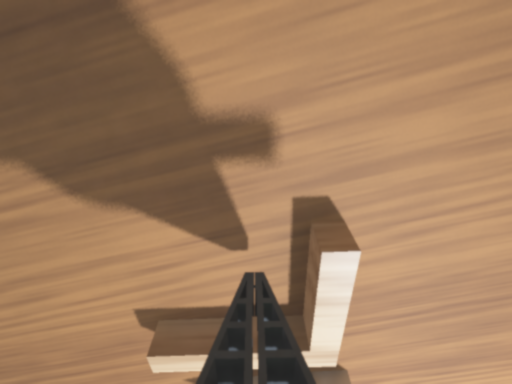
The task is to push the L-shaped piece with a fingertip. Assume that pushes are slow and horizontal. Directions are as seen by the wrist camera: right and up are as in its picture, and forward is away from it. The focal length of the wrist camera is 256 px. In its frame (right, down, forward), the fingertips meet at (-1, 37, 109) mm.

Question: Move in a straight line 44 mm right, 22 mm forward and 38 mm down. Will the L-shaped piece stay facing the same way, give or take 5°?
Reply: No
